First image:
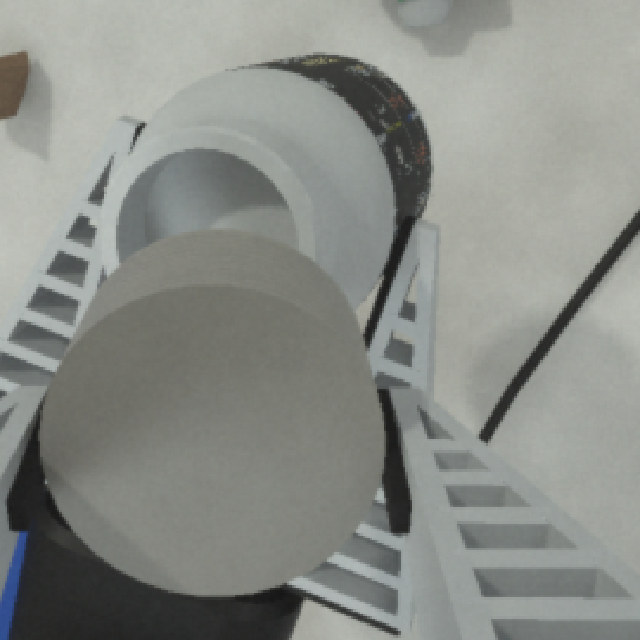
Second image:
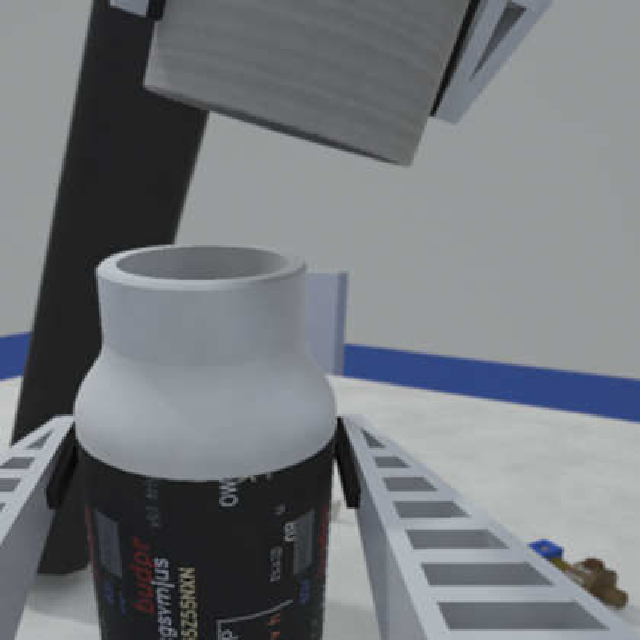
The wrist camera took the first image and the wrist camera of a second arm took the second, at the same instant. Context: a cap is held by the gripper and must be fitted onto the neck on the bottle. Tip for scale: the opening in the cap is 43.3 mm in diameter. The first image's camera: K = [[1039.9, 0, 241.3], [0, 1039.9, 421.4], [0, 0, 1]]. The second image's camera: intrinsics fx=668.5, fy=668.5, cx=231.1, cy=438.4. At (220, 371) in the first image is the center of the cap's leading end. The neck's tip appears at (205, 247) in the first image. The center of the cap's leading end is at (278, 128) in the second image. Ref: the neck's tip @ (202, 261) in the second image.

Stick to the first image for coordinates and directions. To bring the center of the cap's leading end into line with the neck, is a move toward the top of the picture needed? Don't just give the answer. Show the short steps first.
Leading end at (220, 371), neck at (205, 247)
Gap along the axis ≈ 24.2 mm
Pushed straight on, it lands at (261, 329)
Its miss has a component of 77.3 px toward the bottom of the picture
Scale that way ≈ 5.44 px/mm
Offset = 77.3 / 5.44 = 14.2 mm
So: Yes
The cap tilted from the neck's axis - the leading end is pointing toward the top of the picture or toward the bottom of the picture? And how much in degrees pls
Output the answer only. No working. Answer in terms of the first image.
Up, 3°
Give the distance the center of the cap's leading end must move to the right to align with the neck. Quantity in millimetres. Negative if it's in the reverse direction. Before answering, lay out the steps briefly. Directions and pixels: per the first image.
Leading end at (220, 371), neck at (205, 247)
Gap along the axis ≈ 24.2 mm
Pushed straight on, it lands at (261, 329)
Its miss has a component of 56.1 px to the right
Scale that way ≈ 5.35 px/mm
Offset = 56.1 / 5.35 = 10.5 mm
So: -10.5
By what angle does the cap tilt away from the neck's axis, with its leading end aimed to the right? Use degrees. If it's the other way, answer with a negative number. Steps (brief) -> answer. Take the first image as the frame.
Leading end at (220, 371)
20 mm back along its center line: (215, 424)
If it were straight, that would be at (177, 415)
The difference has a component of 35.6 px to the right
At about 6.68 px/mm, that's 35.6 / 6.68 = 5.3 mm
Its rear end leans asin(5.3 / 20) = 15° that way, so its leading end points to the left
So: -15
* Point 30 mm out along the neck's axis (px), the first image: (142, 289)
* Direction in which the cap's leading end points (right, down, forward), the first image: [0.02, -0.42, 0.91]
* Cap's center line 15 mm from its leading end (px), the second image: (305, 29)
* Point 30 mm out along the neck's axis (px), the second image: (198, 92)
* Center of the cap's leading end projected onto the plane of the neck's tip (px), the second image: (275, 272)
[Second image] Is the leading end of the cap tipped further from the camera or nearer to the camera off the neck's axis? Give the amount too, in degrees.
Nearer, 2°
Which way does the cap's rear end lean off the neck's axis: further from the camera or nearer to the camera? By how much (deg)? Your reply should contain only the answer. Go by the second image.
Further, 2°
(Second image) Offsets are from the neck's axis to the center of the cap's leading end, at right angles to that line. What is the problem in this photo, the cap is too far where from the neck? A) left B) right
B
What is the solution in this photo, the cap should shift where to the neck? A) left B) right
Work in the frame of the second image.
A
